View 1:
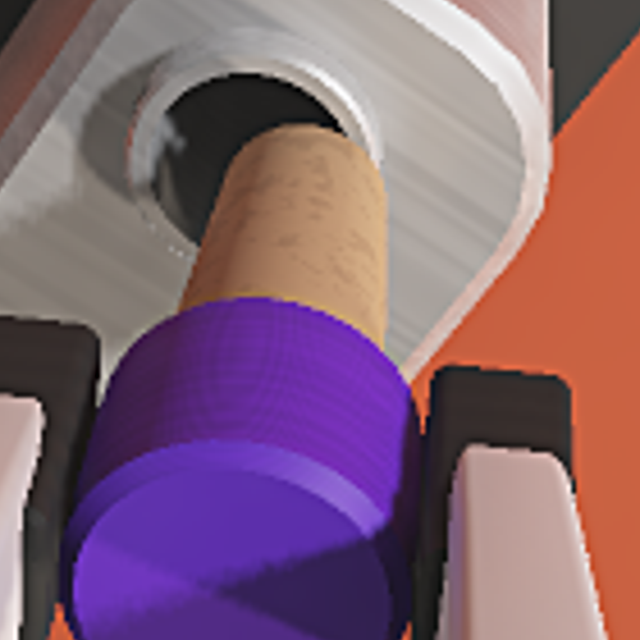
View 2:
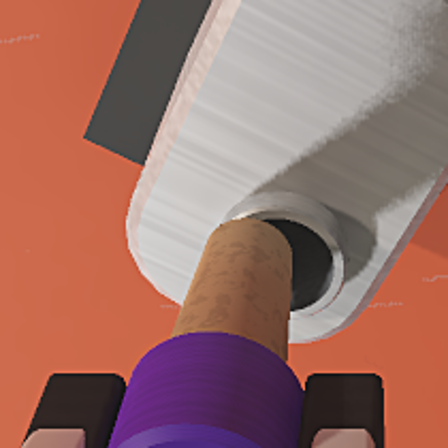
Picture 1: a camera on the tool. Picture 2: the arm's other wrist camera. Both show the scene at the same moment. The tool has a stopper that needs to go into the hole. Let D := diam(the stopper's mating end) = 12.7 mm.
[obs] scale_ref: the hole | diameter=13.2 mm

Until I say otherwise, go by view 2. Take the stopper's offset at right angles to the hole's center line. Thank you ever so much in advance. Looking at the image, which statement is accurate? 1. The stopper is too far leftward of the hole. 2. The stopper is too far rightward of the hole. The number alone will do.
1

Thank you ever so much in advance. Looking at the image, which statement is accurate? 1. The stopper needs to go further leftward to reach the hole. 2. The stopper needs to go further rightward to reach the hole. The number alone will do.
2

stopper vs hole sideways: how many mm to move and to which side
3.8 mm, right

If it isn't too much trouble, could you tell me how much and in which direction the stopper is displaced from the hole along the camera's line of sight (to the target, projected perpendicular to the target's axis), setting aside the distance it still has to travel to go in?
0.6 mm toward the camera

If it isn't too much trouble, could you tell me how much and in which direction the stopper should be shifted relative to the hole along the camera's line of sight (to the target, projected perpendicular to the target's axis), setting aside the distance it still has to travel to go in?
0.6 mm away from the camera

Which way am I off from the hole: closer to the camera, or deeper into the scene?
Closer to the camera.
